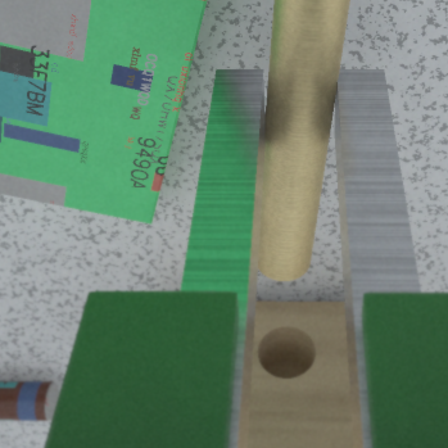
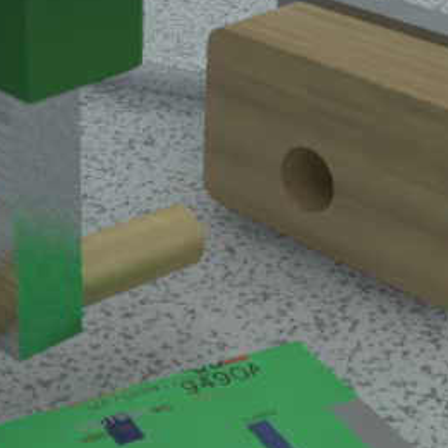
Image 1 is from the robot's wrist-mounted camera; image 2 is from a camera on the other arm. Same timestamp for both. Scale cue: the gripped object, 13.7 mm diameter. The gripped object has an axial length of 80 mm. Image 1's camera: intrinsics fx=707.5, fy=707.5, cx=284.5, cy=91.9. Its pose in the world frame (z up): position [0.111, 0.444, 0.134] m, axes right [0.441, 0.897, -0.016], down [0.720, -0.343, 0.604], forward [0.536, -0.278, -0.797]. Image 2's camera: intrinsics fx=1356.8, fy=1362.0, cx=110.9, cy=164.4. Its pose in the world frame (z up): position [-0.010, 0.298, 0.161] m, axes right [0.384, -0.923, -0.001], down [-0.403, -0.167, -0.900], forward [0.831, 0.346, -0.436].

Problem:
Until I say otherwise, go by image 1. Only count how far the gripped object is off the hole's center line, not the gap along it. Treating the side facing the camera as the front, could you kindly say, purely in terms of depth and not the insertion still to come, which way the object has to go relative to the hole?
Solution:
Toward the back

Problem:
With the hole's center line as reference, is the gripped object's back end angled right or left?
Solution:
Right

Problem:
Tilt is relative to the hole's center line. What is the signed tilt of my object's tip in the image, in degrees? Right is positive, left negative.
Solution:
-5°
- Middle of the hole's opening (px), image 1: (286, 351)
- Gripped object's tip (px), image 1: (282, 258)
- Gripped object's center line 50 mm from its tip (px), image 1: (301, 95)
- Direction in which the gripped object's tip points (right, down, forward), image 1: [-0.08, 0.79, 0.61]
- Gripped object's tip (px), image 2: (183, 234)
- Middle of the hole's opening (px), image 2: (306, 180)
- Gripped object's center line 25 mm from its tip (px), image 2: (89, 269)
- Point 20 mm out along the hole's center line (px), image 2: (248, 206)
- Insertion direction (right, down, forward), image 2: [0.74, -0.29, 0.60]
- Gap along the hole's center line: 0.0408 m
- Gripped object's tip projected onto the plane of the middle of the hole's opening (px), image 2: (308, 177)
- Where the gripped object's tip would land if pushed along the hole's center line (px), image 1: (284, 354)
